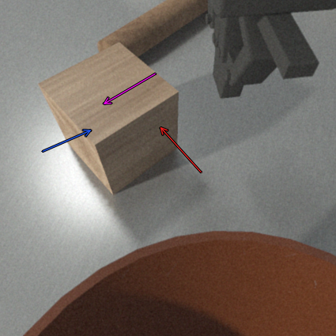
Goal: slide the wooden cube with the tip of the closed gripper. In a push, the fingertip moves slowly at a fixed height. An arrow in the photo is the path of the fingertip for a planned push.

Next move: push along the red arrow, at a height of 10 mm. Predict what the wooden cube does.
It slides, and turns counterclockwise by about 40° (seen from above).
